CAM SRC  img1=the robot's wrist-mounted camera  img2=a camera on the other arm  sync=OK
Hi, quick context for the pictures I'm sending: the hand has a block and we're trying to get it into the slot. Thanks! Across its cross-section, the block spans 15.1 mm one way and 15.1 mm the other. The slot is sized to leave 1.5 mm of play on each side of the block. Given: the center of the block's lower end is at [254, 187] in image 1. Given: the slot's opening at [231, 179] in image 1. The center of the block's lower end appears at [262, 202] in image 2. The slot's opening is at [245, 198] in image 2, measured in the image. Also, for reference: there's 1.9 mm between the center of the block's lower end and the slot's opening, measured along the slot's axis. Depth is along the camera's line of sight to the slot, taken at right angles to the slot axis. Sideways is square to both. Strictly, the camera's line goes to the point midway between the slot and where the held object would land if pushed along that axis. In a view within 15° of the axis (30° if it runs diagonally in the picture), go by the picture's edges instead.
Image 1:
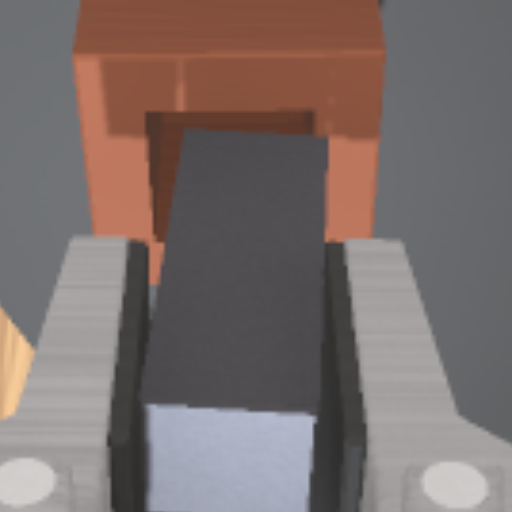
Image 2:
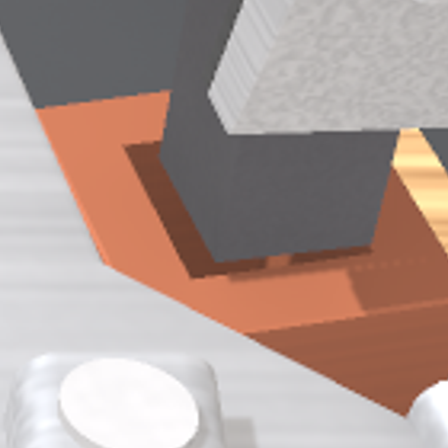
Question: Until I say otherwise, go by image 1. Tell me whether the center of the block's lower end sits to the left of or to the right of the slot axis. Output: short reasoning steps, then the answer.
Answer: Tip at [254, 187], slot at [231, 179]
Gap along the axis ≈ 1.9 mm
Pushed straight in, it lands at [254, 176]
Its miss has a component of 23.1 px right
Scale that way ≈ 9.1 px/mm
Offset = 23.1 / 9.1 = 2.5 mm
So: right
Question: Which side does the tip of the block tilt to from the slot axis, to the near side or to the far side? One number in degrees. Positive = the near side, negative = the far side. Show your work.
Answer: Tip at [254, 187]
30 mm back along its center line: [234, 392]
If it were straight, that would be at [258, 394]
The difference has a component of 2.1 px to the near side
At about 7.39 px/mm, that's 2.1 / 7.39 = 0.3 mm
Its tail end leans asin(0.3 / 30) = 1° that way, so its tip points to the far side
So: -1
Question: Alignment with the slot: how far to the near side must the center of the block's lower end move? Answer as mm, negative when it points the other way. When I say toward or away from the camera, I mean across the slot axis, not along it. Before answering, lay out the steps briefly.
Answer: Image 1: tip at [254, 187], slot at [231, 179]
Image 2: tip at [262, 202], slot at [245, 198]
Let g be the gap along the axis, d the offset away from image 1's camera, and s the offset to the right in image 1
s ≈ 2.5 mm
In image 1 it looks 0.9 mm out along the axis: 0.62 g + 0.78 d - 0.01 s = 0.9
In image 2 it looks 0.0 mm out along the axis: 0.72 g - 0.36 d - 0.59 s = 0.0
Solving: g = 1.9 mm, d = -0.3 mm
So: -0.3
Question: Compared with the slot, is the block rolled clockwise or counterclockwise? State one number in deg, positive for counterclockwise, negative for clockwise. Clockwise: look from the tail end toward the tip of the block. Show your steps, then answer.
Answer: Across its tip, its midline runs from [185, 183] to [324, 191]
Matched to the slot, that would run from [185, 185] to [324, 189]
So it's rolled about 2° clockwise
So: -2
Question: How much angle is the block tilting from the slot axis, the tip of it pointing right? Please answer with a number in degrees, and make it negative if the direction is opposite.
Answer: 4
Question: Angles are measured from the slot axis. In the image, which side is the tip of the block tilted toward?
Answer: Right
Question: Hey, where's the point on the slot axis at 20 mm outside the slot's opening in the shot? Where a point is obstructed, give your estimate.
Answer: [231, 306]
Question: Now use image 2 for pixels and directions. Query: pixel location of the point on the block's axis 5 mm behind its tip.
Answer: [270, 163]
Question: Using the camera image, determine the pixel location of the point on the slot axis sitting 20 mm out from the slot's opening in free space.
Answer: [283, 47]
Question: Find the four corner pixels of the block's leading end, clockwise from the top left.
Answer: [158, 160], [307, 143], [370, 247], [214, 265]
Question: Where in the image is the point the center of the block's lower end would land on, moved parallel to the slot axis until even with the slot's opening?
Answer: [258, 216]
